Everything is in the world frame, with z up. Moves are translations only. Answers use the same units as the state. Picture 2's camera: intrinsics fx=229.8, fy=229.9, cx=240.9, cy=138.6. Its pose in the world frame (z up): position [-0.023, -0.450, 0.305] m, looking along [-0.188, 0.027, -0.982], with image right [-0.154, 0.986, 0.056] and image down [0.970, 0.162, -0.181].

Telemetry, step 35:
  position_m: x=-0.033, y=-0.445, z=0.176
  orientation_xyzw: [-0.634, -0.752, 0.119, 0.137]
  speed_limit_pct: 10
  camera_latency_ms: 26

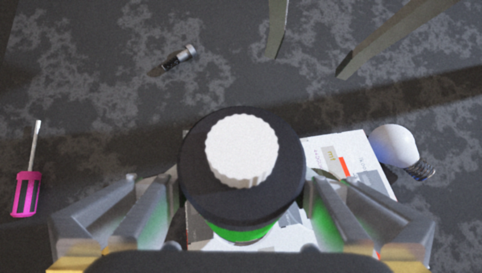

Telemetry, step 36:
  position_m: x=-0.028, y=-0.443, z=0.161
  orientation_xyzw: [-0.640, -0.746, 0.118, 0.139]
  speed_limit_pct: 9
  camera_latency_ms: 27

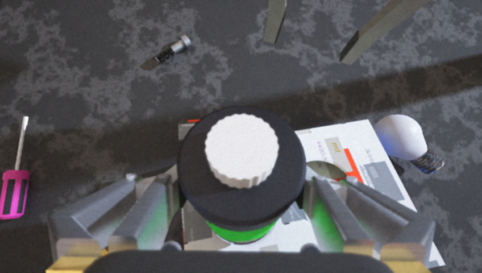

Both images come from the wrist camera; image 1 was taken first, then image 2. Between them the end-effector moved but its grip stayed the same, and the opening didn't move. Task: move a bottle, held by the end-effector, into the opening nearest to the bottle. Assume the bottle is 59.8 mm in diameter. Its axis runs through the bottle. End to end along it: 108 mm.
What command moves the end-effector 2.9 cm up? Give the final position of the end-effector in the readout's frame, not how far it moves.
x=-0.028, y=-0.443, z=0.190
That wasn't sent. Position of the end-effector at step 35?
x=-0.033, y=-0.445, z=0.176
